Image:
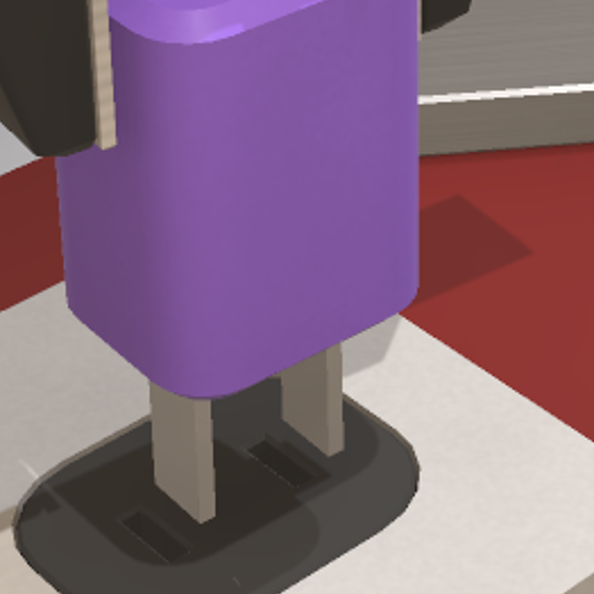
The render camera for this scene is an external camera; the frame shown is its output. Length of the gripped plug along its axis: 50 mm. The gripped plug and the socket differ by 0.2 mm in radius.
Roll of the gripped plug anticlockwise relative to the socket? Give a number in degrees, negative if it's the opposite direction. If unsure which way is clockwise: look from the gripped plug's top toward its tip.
-1.5
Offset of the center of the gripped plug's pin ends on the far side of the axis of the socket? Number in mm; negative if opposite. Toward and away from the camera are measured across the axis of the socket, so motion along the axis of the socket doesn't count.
+0.1
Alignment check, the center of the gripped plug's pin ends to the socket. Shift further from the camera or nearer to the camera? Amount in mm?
0.1 mm nearer
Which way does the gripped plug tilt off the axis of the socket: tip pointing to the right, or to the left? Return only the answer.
left
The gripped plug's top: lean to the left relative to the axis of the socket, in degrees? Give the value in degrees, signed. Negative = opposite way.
-2.7
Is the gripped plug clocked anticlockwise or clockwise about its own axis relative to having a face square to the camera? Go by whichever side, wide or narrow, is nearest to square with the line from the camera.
anticlockwise
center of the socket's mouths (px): [218, 495]
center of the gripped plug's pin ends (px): [250, 469]
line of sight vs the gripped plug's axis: 50.4 degrees
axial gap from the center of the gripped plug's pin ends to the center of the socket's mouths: 2.1 mm
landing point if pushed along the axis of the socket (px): [252, 490]
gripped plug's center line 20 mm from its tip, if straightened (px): [230, 267]
